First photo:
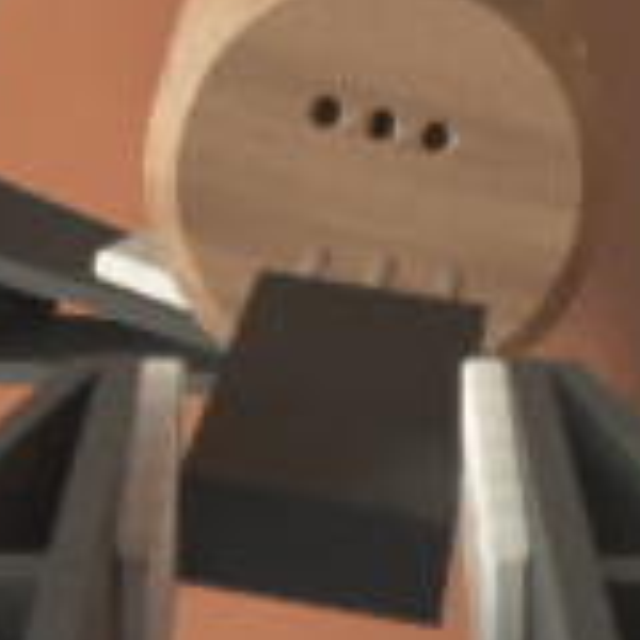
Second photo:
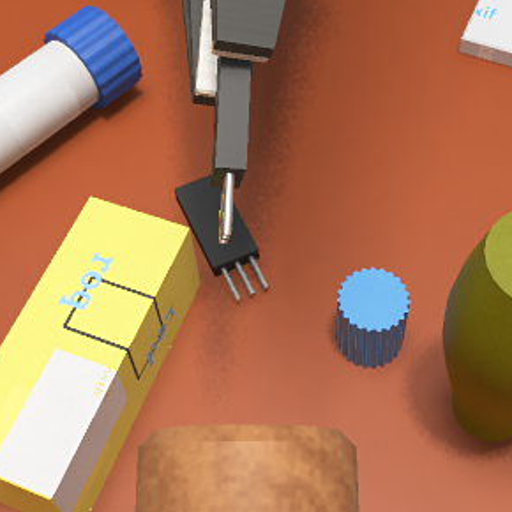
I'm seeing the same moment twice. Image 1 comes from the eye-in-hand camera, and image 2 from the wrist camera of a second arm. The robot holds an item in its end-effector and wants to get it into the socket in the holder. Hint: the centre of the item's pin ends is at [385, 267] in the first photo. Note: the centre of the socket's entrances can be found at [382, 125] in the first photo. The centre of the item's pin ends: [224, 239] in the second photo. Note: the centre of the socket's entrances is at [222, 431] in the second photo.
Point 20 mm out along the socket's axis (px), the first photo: [384, 223]
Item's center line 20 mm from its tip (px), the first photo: [344, 416]
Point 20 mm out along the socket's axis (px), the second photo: [223, 287]
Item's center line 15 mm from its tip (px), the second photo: [229, 141]
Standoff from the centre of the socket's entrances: 27.2 mm
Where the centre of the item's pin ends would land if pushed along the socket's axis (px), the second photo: [223, 431]
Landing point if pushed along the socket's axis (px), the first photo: [382, 126]
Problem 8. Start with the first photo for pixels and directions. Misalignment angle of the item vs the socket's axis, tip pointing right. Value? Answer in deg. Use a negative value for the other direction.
6
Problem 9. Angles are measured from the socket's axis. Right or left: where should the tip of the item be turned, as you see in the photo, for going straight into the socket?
left
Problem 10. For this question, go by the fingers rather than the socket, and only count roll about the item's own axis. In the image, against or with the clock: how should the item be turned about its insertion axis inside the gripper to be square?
against the clock
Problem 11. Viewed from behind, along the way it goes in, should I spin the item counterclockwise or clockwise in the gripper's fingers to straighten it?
counterclockwise
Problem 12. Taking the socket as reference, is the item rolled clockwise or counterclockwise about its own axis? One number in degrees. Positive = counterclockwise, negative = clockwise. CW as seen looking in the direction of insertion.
6
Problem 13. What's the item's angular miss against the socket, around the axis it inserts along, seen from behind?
6 degrees counterclockwise
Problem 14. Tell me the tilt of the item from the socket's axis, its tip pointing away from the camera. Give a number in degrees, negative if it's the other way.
-1
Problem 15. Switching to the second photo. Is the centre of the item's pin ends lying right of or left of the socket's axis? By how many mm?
0.1 mm right
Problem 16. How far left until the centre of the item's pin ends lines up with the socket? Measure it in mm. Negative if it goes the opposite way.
0.1
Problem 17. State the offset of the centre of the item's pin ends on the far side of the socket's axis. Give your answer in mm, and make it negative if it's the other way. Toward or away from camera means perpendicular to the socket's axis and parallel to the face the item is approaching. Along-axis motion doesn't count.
0.0
